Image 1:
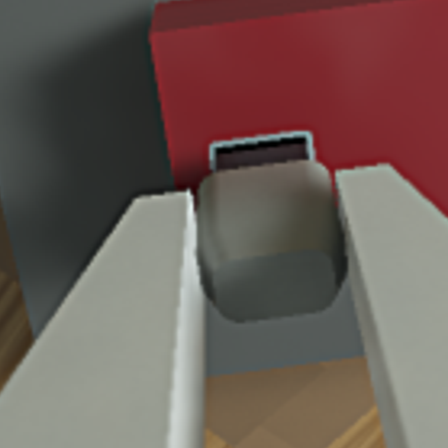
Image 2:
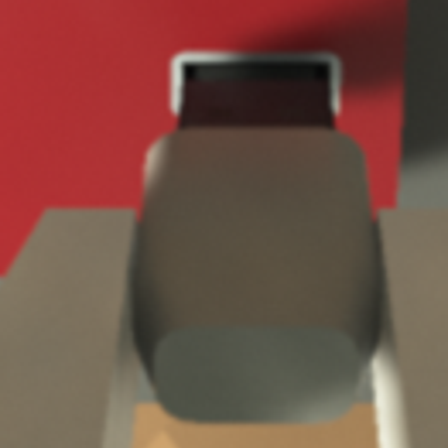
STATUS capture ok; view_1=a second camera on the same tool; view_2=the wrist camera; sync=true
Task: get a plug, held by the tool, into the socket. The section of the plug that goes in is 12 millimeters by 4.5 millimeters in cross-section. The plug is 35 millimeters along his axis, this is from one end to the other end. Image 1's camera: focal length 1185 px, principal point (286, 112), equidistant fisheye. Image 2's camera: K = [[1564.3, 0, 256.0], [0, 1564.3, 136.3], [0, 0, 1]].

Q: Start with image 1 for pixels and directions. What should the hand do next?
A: It's lined up and straight, so guide it straight in.
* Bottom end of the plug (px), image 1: (262, 164)
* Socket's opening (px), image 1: (262, 157)
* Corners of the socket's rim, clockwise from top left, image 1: (213, 147), (306, 134), (310, 167), (218, 180)
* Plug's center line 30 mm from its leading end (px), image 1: (272, 266)
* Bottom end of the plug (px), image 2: (256, 103)
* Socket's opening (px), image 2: (256, 86)
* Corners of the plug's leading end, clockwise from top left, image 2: (180, 78), (332, 78), (330, 127), (181, 127)
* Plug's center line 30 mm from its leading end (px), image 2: (256, 330)
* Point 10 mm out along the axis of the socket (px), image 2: (255, 148)
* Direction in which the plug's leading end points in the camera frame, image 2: [0.00, -0.50, 0.87]
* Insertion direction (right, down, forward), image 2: [0.00, -0.50, 0.87]
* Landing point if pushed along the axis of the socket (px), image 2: (256, 87)
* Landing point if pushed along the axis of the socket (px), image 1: (262, 157)
